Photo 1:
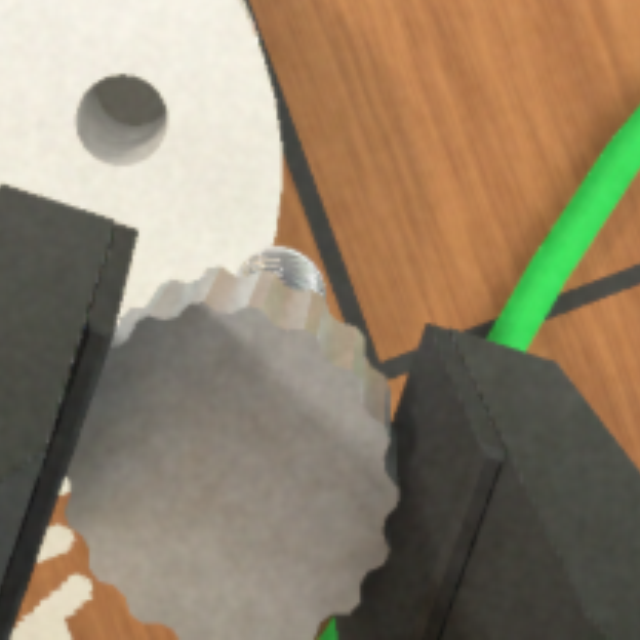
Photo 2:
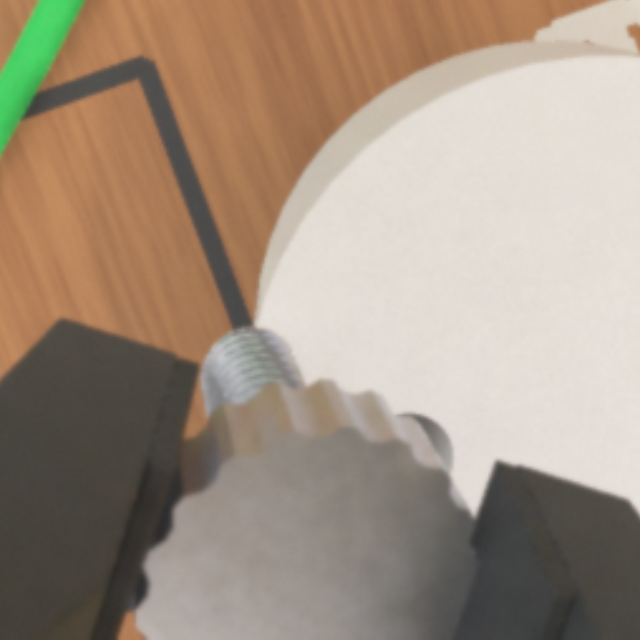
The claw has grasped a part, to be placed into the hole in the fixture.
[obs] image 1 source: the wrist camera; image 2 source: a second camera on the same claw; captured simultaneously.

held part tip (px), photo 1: [280, 291]
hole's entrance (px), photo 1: [121, 120]
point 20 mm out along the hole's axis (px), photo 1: [99, 174]
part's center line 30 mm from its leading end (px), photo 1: [229, 457]
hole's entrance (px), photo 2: [407, 457]
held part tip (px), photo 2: [248, 370]
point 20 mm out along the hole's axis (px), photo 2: [433, 570]
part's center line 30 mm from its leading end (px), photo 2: [308, 570]
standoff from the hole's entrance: 11.0 mm
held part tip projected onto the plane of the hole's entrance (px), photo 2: [253, 328]
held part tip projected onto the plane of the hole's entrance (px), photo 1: [273, 250]

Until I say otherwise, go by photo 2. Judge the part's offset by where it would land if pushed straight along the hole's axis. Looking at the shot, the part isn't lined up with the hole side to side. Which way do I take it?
Right

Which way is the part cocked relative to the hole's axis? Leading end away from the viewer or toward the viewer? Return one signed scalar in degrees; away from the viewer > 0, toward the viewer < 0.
-3

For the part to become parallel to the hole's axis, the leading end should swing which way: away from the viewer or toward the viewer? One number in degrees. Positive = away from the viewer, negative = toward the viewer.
3

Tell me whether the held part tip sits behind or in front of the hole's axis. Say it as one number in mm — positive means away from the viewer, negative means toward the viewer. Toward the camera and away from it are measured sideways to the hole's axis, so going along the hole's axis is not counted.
-16.8

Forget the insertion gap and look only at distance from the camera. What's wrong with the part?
Too close to the camera.

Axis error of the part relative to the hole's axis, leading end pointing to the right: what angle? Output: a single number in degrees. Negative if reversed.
-11

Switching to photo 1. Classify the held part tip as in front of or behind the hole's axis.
behind
